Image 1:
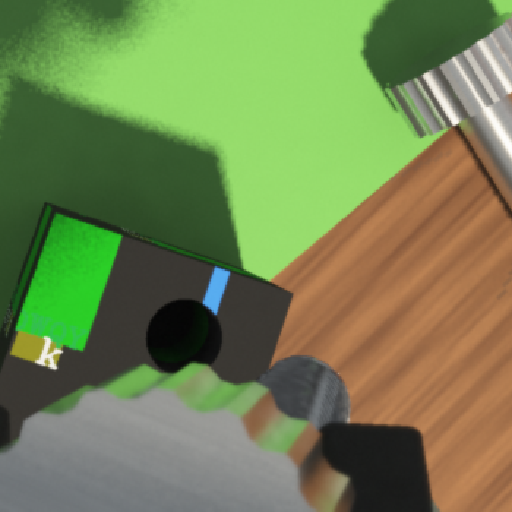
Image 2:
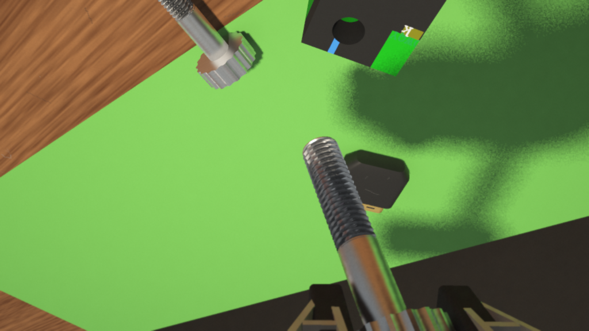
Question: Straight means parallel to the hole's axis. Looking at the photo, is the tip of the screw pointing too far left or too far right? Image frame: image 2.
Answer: It's pointing too far left.
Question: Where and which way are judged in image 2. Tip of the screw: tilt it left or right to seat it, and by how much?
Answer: Right by 21°
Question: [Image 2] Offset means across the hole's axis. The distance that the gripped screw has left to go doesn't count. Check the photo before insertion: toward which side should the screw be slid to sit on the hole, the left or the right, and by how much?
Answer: The right, 5 mm
